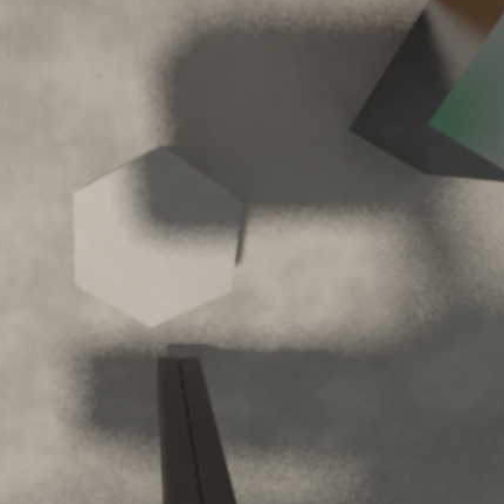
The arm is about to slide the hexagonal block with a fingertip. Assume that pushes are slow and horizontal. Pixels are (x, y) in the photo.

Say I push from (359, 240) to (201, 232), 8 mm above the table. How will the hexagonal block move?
It slides along with almost no turn.
